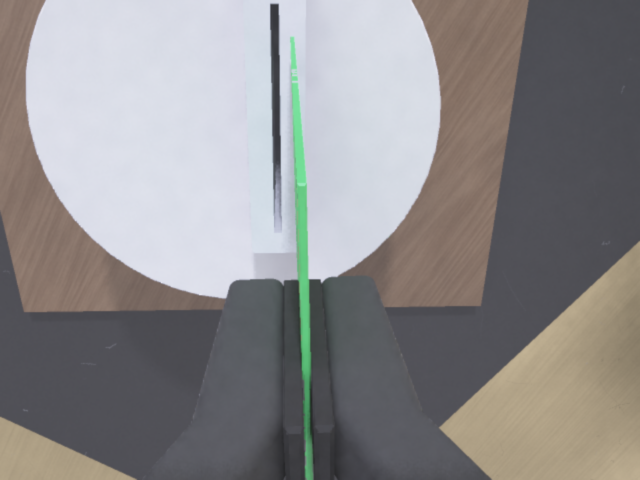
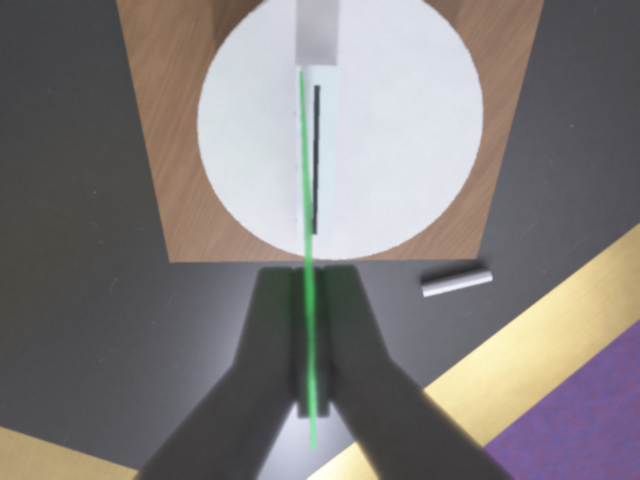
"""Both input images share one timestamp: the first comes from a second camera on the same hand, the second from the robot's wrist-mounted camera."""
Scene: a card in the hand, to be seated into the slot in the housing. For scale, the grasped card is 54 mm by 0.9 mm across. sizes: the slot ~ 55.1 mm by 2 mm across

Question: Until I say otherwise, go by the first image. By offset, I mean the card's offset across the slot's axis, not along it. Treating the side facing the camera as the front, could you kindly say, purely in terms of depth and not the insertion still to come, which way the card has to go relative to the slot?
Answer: Toward the front
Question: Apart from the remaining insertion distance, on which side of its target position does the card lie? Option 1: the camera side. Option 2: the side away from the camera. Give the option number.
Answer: 2
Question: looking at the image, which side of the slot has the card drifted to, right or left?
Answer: right
